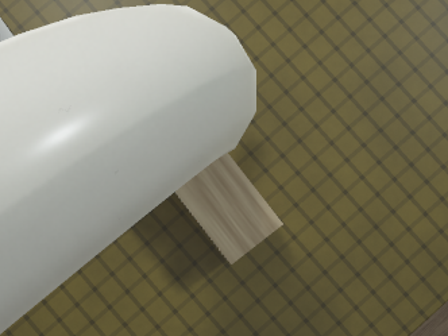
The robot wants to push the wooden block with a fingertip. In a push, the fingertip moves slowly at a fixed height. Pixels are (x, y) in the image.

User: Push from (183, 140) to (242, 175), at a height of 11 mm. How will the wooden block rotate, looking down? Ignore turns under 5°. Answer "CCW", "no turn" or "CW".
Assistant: CW
